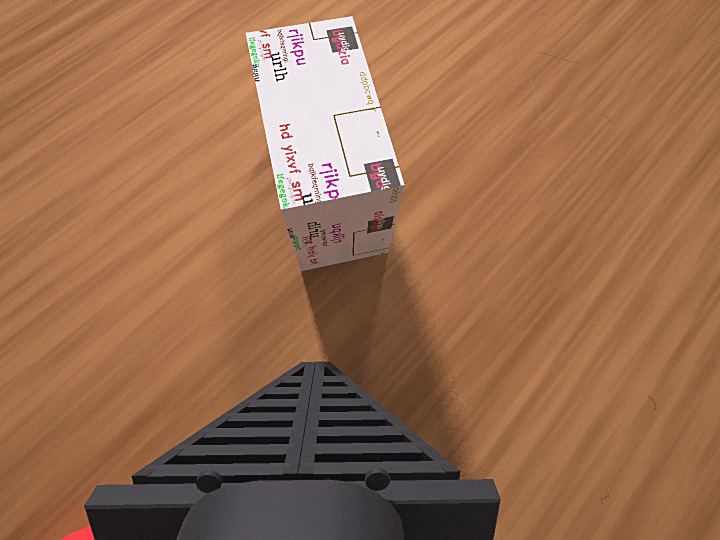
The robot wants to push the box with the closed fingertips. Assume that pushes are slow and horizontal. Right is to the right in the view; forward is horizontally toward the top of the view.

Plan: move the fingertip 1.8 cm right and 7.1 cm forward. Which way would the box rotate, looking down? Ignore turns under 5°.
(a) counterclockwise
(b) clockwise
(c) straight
a
